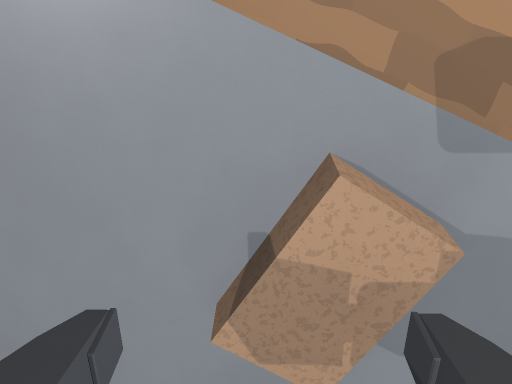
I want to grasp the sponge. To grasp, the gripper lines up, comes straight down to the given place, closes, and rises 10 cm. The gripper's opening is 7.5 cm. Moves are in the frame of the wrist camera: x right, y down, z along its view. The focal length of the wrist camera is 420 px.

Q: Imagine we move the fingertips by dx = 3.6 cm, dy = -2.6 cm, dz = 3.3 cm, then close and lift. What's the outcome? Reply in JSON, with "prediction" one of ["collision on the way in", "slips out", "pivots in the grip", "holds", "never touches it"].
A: {"prediction": "never touches it"}

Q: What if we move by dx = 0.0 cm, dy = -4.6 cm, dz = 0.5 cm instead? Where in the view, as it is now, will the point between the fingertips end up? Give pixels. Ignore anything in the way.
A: [262, 154]

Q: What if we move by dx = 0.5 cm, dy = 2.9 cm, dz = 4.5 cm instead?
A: [274, 369]

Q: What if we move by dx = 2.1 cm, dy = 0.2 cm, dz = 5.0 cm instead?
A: [315, 290]

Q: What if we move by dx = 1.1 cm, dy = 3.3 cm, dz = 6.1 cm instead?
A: [286, 361]

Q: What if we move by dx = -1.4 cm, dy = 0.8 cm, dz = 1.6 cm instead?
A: [216, 339]

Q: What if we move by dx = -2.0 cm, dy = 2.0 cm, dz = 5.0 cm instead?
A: [208, 339]

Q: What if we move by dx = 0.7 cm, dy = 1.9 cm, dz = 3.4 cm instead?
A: [282, 352]
